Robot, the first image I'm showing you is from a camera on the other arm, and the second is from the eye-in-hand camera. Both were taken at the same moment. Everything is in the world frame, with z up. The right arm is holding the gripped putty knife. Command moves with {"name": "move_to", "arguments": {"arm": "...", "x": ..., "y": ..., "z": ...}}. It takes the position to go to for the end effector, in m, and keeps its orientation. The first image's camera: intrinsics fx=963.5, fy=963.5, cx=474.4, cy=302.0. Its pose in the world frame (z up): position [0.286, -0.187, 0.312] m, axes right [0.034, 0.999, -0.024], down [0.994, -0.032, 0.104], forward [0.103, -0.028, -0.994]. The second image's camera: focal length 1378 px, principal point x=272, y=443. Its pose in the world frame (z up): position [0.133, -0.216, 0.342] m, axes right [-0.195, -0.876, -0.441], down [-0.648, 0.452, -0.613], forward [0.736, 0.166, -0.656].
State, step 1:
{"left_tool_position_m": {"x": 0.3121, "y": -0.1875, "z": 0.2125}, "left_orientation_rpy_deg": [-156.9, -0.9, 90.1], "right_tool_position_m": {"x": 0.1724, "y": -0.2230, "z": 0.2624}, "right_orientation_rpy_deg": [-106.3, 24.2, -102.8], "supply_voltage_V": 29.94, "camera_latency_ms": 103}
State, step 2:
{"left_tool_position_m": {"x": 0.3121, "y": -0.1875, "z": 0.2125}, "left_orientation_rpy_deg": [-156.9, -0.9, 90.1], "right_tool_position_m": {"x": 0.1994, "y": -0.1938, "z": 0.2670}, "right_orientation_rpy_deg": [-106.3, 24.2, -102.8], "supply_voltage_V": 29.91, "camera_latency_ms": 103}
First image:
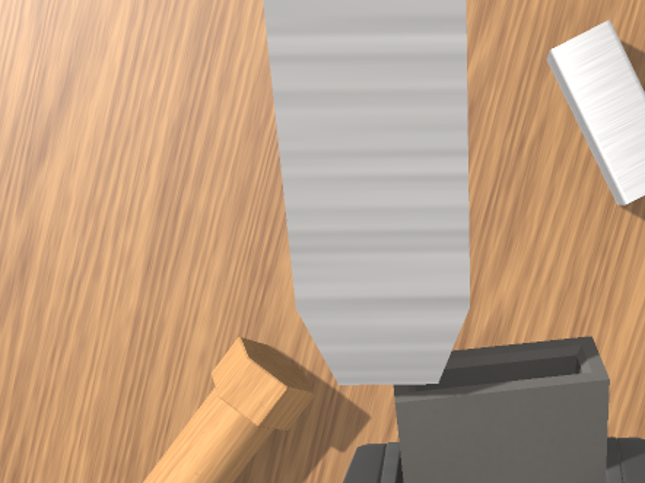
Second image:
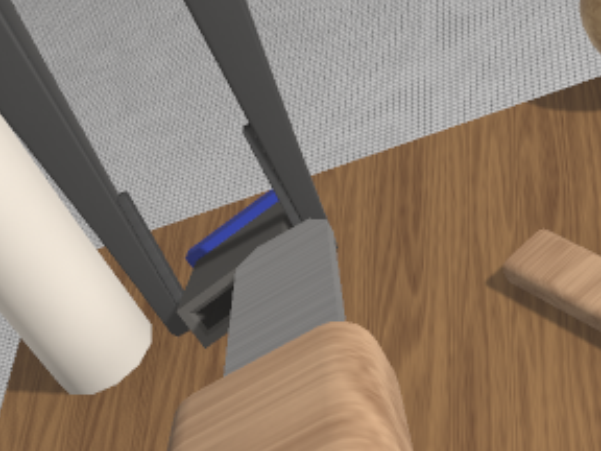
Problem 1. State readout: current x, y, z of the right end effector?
{"x": 0.1994, "y": -0.1938, "z": 0.2670}

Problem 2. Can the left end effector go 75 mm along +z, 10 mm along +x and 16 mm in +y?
{"name": "move_to", "arguments": {"arm": "left", "x": 0.3221, "y": -0.1715, "z": 0.2875}}

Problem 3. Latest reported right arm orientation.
[-106.3, 24.2, -102.8]

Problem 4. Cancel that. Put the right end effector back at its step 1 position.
{"name": "move_to", "arguments": {"arm": "right", "x": 0.1724, "y": -0.2230, "z": 0.2624}}
